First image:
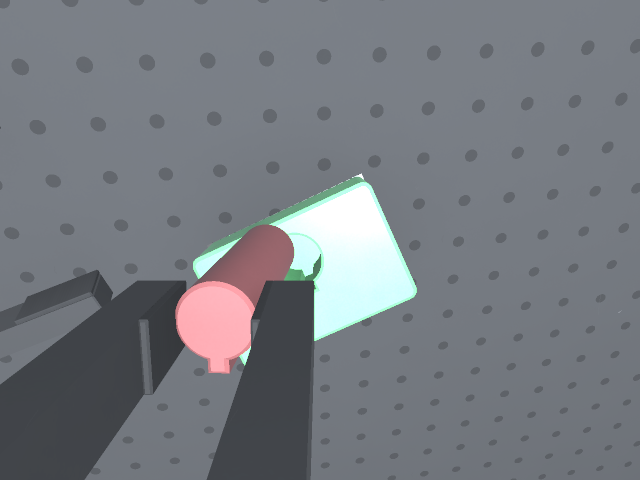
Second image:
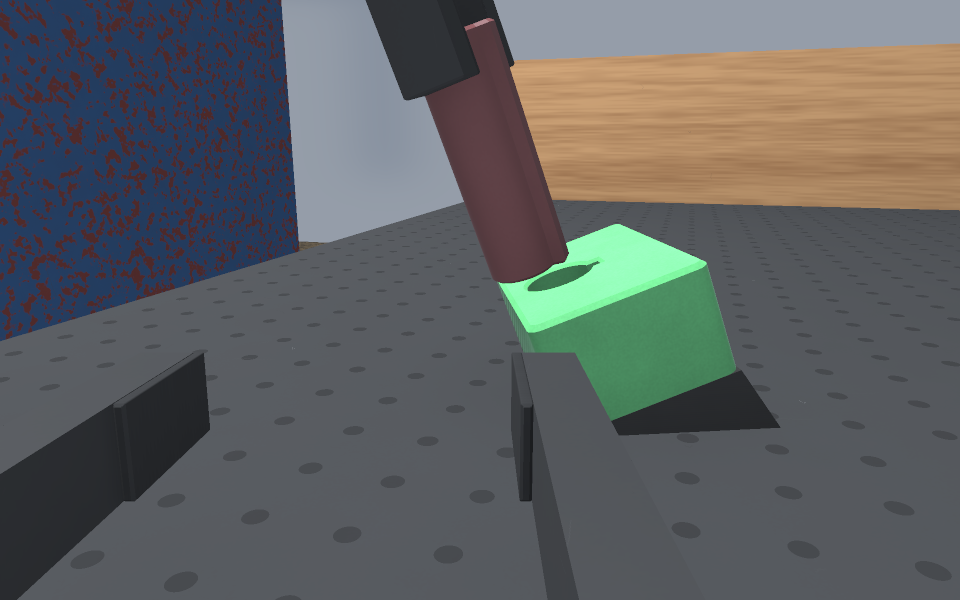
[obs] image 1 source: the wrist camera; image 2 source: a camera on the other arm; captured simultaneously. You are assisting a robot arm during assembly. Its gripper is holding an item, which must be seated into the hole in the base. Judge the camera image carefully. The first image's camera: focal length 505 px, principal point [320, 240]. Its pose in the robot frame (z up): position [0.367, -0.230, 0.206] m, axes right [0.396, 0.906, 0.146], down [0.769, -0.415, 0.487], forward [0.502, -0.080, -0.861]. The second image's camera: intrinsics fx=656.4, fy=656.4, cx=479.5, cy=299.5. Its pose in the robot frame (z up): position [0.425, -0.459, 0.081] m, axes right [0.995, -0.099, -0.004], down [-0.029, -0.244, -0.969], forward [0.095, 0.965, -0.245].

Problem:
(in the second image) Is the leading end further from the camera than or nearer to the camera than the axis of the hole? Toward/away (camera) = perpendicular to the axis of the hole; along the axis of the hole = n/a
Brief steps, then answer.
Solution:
The second image: leading end at [525, 269], hole at [558, 275]
The first image: leading end at [267, 251], hole at [294, 261]
Let g be the gap along the axis, d the offset away from the second image's camera, and s the offset to the right in the second image
s ≈ -8.8 mm
In the second image it looks 5.2 mm out along the axis: 0.96 g + 0.27 d + 0.01 s = 5.2
In the first image it looks -10.9 mm across the axis (right is positive): 0.86 d + 0.51 s = -10.9
Solving: g = 7.6 mm, d = -7.5 mm
=> Nearer

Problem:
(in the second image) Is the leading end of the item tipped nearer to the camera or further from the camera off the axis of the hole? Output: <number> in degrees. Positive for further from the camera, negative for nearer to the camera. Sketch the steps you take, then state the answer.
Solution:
If it were straight, the item would be seen about 76° from end-on
It's seen about 71° from end-on
Its rear end leans 76 - 71 = 5° nearer to the camera, so its leading end points further from the camera
=> 5

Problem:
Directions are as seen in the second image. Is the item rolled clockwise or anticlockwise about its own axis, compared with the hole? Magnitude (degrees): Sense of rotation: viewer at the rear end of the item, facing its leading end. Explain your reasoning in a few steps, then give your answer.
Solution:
Across its leading end, its midline runs from [492, 276] to [560, 261]
Matched to the hole, that would run from [491, 282] to [559, 256]
So it's rolled about 25° clockwise
=> Clockwise, 25°

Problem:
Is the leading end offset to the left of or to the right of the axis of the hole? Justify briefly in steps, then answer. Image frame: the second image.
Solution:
Leading end at [525, 269], hole at [558, 275]
Gap along the axis ≈ 7.5 mm
Pushed straight in, it lands at [533, 291]
Its miss has a component of 28.3 px to the left
Scale that way ≈ 3.22 px/mm
Offset = 28.3 / 3.22 = 8.8 mm
=> Left
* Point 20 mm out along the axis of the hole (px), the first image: [292, 274]
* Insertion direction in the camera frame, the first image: [0.00, -0.19, 0.98]
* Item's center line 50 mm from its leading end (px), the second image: [469, 108]
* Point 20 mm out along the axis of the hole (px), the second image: [537, 217]
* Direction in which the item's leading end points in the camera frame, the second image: [0.34, 0.88, 0.35]
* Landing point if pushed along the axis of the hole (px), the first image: [269, 246]

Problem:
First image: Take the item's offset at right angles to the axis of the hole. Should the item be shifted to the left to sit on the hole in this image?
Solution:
No

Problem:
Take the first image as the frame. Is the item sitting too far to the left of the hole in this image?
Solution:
Yes

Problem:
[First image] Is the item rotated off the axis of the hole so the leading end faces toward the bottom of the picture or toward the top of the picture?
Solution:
Up

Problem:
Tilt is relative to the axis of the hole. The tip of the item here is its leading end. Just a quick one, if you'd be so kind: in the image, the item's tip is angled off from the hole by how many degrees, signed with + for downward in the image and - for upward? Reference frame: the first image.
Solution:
-2°
